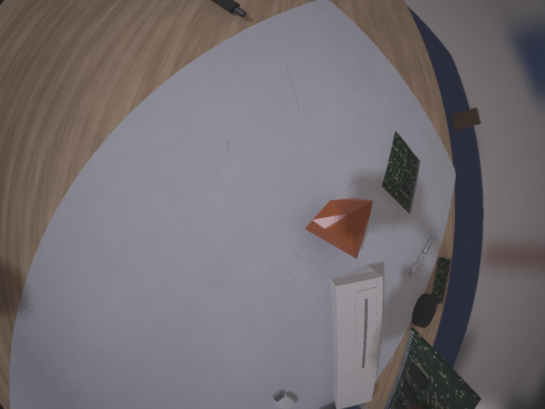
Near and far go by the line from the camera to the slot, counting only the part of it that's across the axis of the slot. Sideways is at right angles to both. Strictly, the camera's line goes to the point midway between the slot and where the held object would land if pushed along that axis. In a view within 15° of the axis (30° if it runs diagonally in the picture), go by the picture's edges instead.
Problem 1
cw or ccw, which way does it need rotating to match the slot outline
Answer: ccw
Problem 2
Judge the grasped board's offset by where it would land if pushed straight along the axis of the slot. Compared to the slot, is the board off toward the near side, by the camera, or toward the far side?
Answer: Toward the near side, 6 mm.
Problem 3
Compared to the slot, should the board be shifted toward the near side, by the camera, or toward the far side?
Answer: Toward the far side, 6 mm.
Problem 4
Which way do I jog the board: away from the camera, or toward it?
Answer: away
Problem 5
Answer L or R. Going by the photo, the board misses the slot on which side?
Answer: R
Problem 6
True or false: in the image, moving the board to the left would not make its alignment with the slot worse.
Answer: True
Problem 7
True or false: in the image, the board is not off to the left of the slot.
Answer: True
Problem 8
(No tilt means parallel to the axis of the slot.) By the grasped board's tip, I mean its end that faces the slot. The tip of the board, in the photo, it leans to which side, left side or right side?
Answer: right
